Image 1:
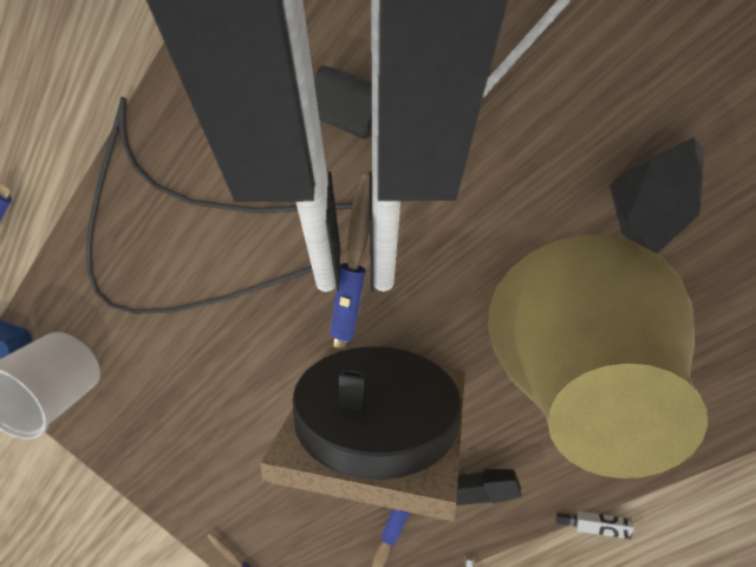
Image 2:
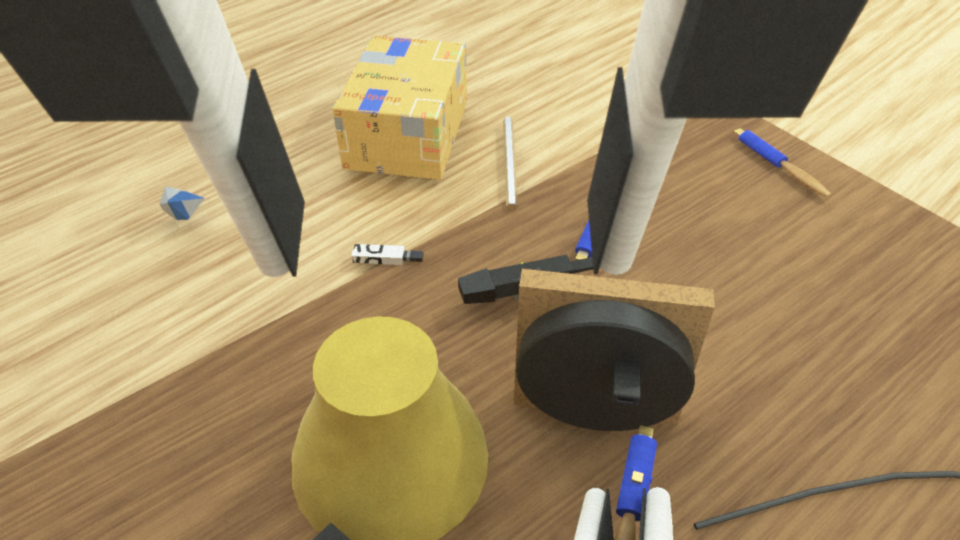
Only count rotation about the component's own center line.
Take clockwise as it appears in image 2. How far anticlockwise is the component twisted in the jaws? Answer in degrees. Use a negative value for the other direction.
-13
